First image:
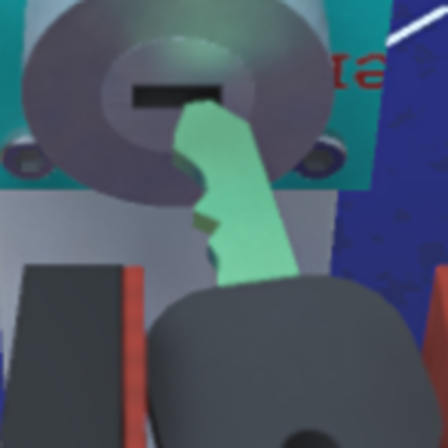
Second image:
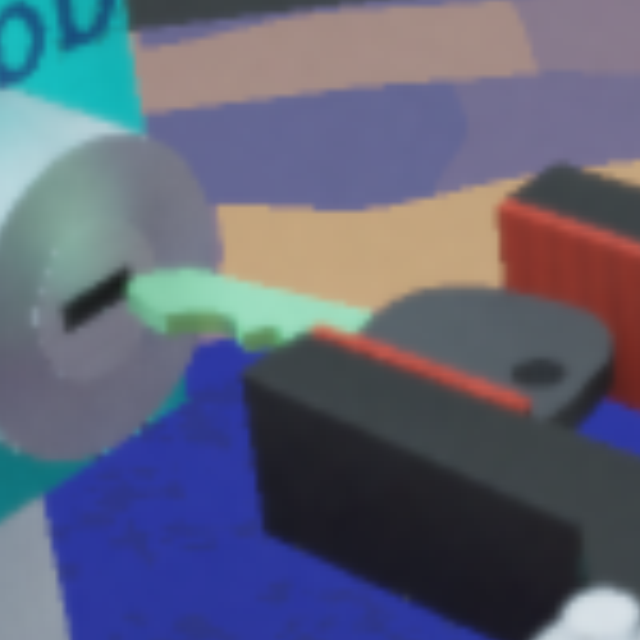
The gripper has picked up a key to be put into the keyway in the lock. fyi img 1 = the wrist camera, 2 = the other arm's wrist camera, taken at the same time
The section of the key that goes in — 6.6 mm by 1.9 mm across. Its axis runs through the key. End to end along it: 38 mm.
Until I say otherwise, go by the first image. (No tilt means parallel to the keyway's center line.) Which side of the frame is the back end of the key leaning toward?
Right
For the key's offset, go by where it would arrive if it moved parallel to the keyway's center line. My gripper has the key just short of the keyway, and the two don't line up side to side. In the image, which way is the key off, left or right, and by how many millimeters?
Right, 2 mm
